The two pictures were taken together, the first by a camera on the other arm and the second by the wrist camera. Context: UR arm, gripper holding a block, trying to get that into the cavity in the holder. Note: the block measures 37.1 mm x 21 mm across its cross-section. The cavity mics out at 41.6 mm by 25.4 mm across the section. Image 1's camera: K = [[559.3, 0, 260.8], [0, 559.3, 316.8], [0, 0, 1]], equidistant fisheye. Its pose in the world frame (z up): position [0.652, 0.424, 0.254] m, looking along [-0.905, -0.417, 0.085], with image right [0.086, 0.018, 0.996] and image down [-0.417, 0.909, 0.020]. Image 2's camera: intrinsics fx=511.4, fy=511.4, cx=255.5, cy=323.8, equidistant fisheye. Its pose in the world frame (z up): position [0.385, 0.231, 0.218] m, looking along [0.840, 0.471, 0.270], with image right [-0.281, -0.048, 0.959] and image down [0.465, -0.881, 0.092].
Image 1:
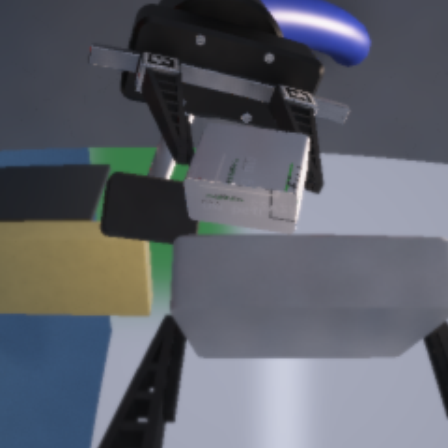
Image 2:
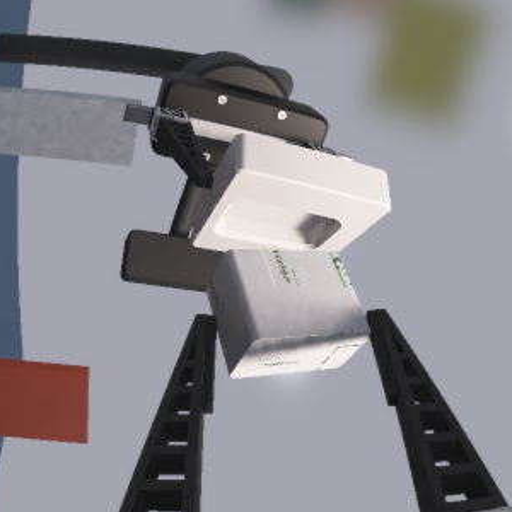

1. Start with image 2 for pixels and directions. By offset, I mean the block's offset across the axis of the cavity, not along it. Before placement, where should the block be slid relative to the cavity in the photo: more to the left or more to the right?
It should be slid more to the right.
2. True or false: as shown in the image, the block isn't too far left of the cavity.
False
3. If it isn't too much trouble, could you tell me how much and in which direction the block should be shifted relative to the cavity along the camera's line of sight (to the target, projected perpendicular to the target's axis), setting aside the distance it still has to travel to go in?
34.2 mm away from the camera
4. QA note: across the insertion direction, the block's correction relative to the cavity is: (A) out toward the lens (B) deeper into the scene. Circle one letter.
B
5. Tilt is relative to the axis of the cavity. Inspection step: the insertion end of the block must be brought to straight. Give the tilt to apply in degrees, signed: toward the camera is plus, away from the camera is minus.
10°
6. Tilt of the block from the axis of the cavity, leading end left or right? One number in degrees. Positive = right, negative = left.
-16
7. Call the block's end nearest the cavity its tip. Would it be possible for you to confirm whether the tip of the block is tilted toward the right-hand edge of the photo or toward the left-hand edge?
It is tilted toward the left-hand edge.
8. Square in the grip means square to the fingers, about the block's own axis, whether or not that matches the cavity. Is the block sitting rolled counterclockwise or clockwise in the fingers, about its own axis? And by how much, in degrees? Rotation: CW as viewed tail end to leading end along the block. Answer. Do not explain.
Clockwise, 22°
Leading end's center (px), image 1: [240, 207]
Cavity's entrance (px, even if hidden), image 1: [294, 275]
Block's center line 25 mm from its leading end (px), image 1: [255, 155]
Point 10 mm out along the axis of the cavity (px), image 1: [294, 239]
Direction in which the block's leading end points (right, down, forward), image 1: [-0.19, 0.85, -0.49]
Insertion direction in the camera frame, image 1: [0.00, 0.97, -0.24]
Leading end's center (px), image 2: [272, 272]
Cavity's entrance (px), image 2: [277, 227]
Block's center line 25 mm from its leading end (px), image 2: [298, 345]
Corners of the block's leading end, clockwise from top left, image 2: [225, 248], [340, 251], [310, 291], [204, 294]
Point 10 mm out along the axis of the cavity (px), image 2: [277, 250]
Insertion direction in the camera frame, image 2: [0.00, -0.95, 0.31]
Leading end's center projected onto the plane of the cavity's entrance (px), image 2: [271, 177]
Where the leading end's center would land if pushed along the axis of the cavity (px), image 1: [239, 307]
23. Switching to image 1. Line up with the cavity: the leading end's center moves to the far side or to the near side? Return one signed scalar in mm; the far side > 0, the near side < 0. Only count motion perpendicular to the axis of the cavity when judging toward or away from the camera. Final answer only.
-30.5
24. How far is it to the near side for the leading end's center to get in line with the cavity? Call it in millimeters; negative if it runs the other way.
30.5
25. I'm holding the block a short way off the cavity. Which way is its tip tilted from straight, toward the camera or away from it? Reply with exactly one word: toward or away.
toward
